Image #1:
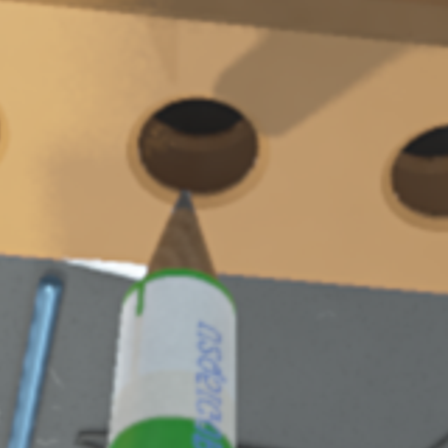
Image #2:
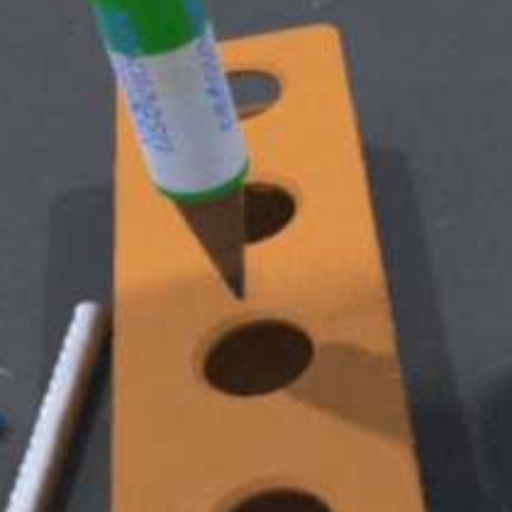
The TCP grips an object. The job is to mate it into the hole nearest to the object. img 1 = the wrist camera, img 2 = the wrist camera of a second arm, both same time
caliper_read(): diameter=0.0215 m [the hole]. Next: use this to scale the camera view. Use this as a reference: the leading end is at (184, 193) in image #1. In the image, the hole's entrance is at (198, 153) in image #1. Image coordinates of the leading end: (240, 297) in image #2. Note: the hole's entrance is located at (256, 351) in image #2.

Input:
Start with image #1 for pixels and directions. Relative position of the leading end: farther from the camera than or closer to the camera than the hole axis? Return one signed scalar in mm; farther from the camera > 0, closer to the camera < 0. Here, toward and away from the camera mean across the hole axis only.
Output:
-0.1

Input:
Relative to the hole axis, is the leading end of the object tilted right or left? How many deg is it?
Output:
0°
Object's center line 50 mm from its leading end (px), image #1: (173, 425)
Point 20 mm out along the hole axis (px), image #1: (195, 225)
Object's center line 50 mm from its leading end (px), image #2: (166, 57)
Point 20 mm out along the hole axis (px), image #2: (231, 269)
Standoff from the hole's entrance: 11.8 mm
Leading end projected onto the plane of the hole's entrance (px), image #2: (255, 344)
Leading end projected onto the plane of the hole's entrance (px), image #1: (186, 152)
